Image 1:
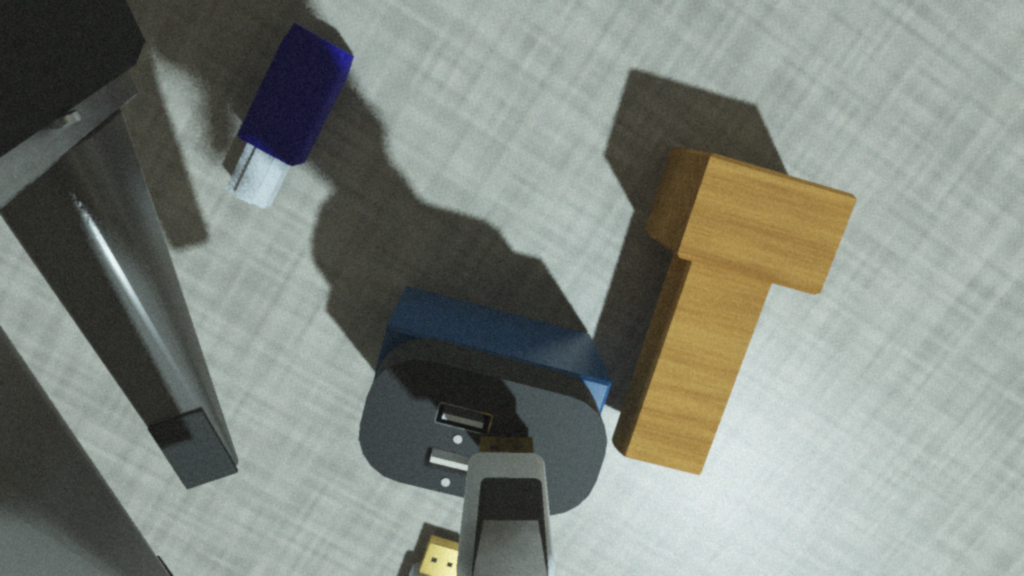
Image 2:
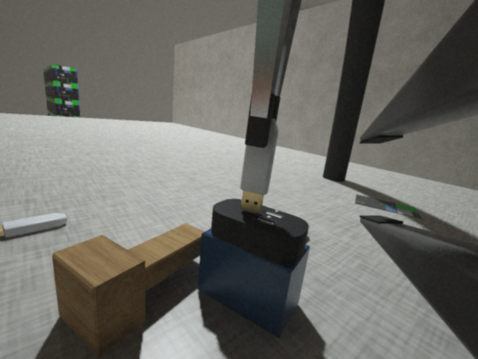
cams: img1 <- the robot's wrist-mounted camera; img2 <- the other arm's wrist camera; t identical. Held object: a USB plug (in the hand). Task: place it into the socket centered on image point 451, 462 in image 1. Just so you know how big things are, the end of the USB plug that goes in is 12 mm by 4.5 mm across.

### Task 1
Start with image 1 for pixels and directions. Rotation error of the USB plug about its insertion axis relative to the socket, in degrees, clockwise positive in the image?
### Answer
-15
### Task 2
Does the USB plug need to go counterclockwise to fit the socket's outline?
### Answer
No
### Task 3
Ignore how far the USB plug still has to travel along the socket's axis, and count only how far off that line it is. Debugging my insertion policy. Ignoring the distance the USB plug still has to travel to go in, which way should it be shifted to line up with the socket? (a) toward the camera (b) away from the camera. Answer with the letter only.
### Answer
b
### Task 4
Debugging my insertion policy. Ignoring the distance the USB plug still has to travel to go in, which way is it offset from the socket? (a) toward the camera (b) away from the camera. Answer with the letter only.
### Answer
a
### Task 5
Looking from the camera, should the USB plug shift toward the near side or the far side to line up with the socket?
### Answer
Far side
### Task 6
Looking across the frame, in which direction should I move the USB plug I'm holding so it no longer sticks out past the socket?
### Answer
To the left.
